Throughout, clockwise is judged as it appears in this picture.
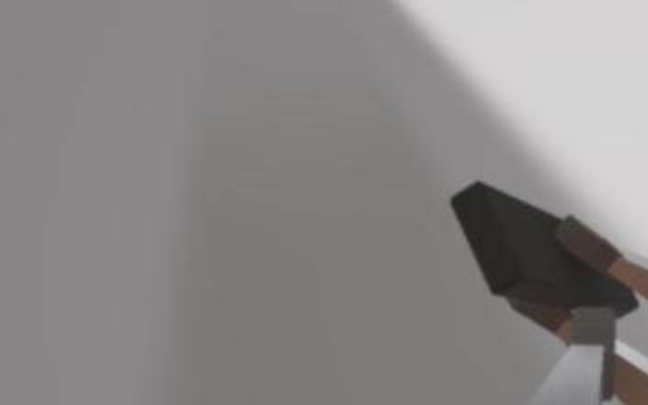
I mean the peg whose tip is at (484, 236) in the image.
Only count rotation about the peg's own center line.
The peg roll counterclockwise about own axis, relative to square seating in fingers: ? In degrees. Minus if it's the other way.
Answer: -21

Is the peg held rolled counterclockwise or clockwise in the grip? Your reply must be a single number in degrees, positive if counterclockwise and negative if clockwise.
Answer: -21
